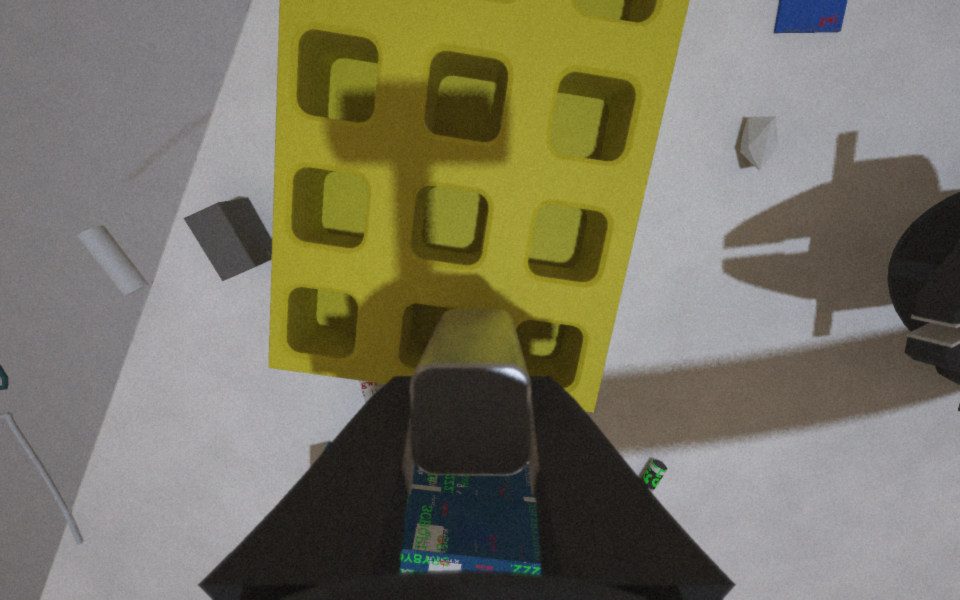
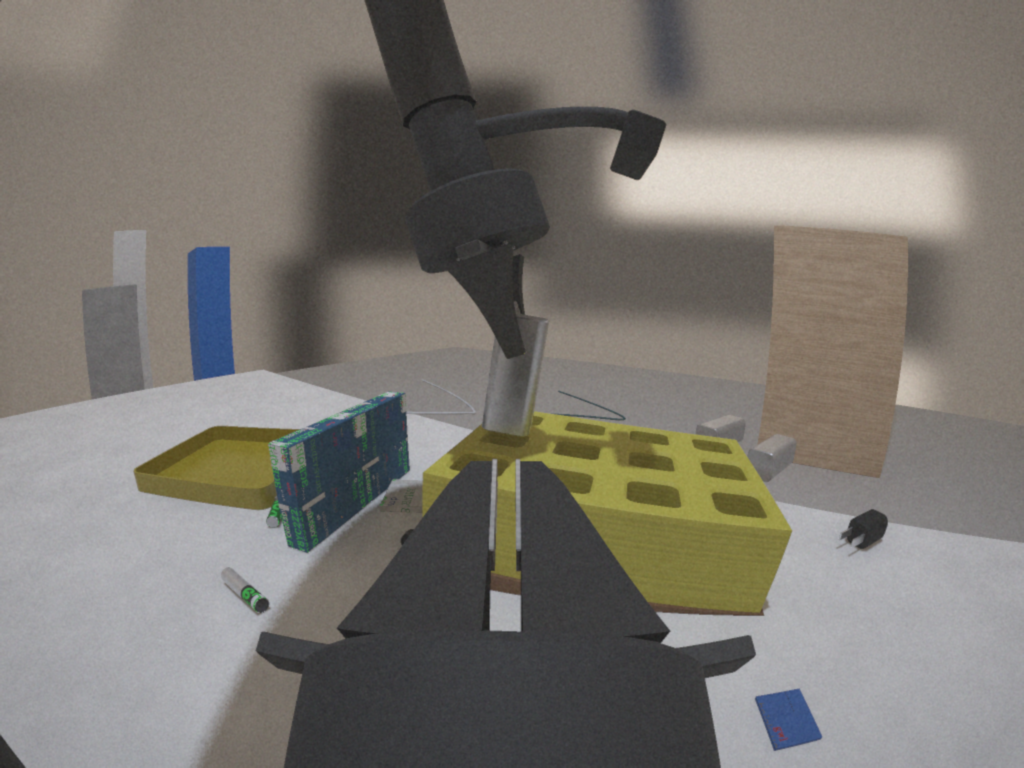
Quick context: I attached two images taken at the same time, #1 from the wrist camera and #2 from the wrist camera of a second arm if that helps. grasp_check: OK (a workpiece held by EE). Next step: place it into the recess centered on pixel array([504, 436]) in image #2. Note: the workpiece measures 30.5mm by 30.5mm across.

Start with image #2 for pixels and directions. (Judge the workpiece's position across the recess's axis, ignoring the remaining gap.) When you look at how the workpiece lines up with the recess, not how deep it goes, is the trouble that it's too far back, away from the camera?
No

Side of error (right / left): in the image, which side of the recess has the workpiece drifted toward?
Right

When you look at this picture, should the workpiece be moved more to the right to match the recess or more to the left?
left

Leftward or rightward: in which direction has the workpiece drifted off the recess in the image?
Rightward

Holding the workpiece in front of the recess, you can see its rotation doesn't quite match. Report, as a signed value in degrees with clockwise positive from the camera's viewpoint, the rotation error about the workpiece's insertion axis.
-8 degrees

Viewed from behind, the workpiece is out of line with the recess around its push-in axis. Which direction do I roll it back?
Clockwise

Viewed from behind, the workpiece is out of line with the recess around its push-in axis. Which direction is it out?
Counterclockwise

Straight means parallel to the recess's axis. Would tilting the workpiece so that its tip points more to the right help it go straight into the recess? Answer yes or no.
yes

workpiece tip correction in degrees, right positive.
4

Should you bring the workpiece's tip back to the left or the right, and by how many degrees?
The right, 4°
